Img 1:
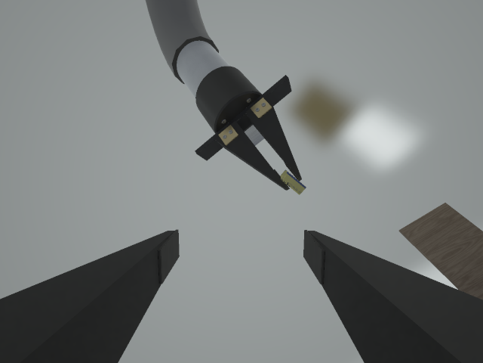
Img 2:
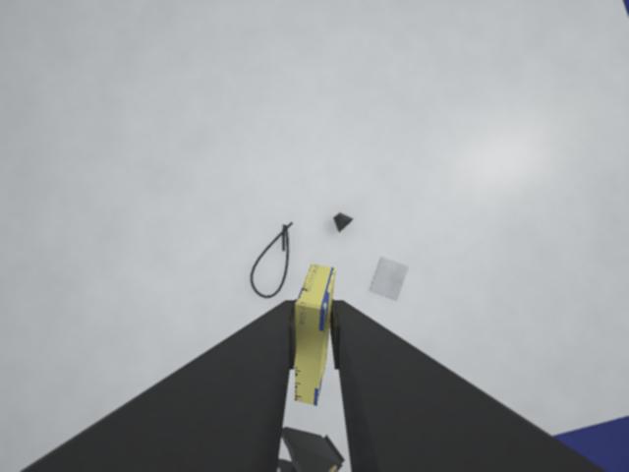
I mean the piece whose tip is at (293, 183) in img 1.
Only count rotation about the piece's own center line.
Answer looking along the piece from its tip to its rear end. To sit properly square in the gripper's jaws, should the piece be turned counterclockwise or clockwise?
Clockwise
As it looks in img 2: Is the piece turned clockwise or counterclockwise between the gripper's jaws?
Clockwise
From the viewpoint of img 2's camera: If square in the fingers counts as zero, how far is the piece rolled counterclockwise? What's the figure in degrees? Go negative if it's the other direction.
-12.5
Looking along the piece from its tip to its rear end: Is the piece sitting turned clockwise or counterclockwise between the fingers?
Counterclockwise
